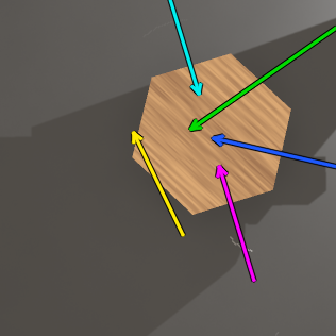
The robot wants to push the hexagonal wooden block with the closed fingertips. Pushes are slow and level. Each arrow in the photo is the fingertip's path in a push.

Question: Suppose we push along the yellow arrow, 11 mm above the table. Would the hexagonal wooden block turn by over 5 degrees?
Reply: Yes
